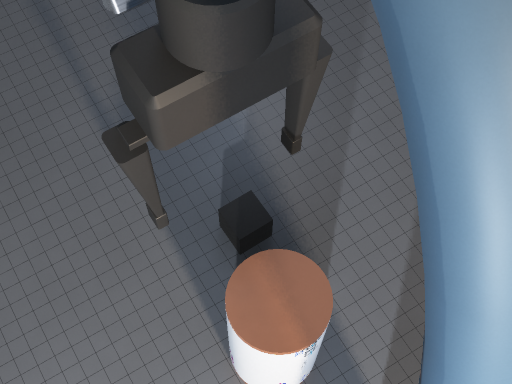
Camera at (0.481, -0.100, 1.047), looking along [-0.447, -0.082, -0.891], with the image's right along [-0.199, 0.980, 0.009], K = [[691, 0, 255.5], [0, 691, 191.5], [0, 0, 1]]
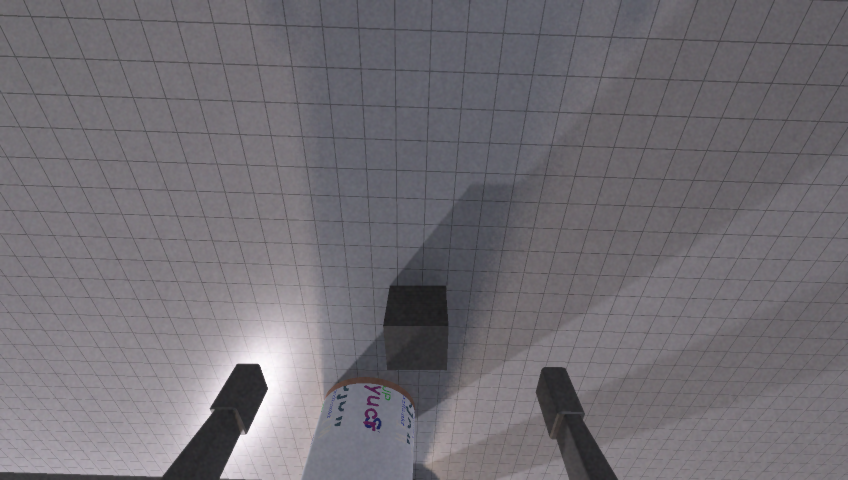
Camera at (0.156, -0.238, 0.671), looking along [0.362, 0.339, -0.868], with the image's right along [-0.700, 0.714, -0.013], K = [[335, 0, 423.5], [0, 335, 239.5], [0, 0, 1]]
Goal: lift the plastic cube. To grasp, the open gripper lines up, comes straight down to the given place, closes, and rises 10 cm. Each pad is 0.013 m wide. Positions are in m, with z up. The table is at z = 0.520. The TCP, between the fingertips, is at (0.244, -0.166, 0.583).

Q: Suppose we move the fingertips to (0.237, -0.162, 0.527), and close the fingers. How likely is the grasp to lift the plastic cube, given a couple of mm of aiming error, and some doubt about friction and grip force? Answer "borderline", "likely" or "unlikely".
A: borderline

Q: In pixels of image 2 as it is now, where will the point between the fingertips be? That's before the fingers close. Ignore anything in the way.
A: (422, 286)
